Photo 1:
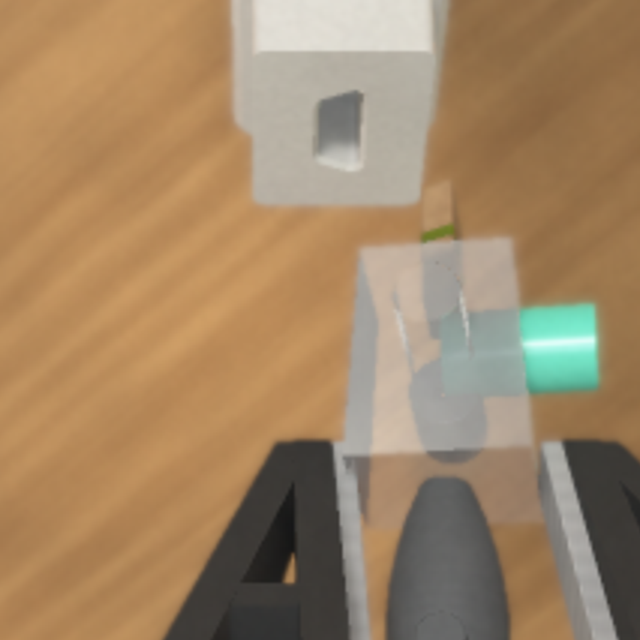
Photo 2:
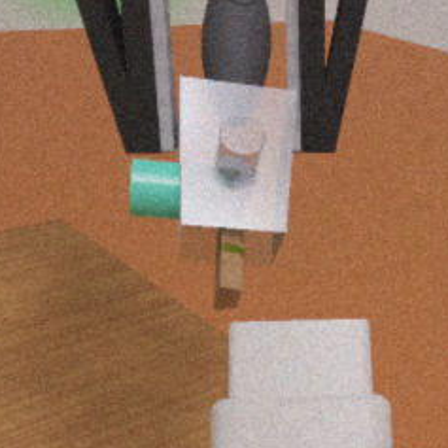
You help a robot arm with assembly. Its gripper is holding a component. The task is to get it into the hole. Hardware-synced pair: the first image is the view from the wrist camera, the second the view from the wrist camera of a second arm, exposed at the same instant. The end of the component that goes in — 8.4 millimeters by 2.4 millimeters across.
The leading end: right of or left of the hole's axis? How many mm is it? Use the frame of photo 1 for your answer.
7.2 mm right
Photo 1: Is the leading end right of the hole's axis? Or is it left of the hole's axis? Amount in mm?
7.2 mm right
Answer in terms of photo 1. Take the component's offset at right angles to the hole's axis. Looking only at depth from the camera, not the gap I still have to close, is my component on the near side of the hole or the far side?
It's on the far side.
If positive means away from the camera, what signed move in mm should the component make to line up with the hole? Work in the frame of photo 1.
-2.7 mm
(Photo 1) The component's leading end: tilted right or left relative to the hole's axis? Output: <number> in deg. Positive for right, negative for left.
1
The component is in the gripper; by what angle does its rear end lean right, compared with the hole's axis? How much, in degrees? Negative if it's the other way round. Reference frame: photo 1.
-1
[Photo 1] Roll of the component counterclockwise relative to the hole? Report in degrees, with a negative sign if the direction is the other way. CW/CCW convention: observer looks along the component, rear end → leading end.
10
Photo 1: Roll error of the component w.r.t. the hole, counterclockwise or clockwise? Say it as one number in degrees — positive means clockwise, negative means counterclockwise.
-10
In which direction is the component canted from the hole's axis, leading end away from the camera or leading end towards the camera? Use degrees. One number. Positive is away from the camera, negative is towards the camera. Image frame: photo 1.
-3
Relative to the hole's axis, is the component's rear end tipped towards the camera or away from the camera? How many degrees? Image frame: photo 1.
3° away
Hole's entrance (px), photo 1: (339, 132)
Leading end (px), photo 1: (441, 209)
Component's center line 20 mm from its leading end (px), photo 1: (445, 456)
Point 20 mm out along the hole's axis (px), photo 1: (344, 367)
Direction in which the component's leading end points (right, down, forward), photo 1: [0.02, -0.91, 0.42]
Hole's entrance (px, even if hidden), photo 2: (298, 342)
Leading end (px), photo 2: (227, 299)
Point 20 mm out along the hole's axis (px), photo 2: (294, 164)
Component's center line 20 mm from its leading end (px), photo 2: (233, 134)
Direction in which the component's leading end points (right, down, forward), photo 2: [0.02, 0.95, -0.32]
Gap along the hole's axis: 5.4 mm
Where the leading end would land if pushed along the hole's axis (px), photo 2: (227, 348)
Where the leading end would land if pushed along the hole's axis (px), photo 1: (438, 149)
